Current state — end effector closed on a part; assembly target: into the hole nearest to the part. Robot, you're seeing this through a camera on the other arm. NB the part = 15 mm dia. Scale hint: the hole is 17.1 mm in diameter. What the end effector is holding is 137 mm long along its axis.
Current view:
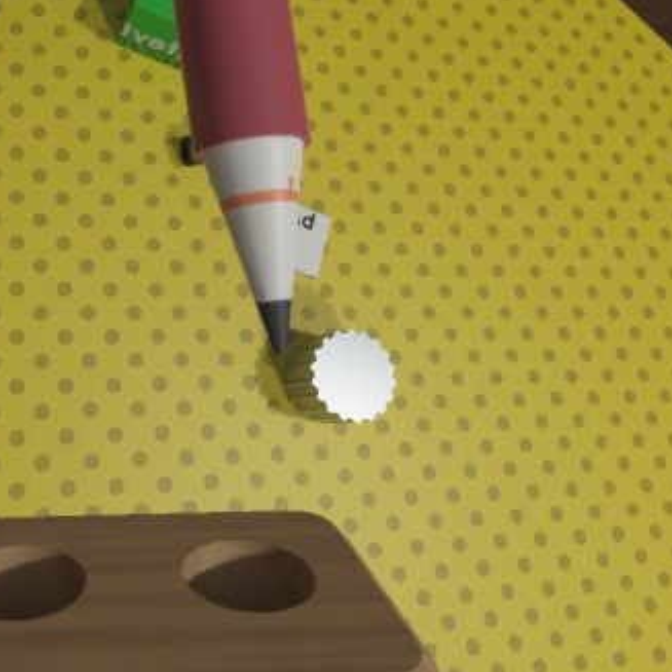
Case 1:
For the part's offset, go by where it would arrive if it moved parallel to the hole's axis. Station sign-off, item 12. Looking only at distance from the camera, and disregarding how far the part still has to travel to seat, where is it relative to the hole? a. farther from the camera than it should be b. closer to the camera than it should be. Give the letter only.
b

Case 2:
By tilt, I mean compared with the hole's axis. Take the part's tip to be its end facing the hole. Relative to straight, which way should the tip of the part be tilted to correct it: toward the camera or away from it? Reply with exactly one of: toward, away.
away

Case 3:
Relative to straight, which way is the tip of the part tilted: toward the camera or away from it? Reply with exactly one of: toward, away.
toward

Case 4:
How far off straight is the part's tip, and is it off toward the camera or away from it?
15°, toward the camera

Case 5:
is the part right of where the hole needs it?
yes

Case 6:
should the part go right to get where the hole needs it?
no

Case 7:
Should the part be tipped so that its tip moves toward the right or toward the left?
Its tip should move toward the left.

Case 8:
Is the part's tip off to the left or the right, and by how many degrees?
The right, 10°

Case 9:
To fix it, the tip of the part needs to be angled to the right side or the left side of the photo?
It needs to be angled to the left side.
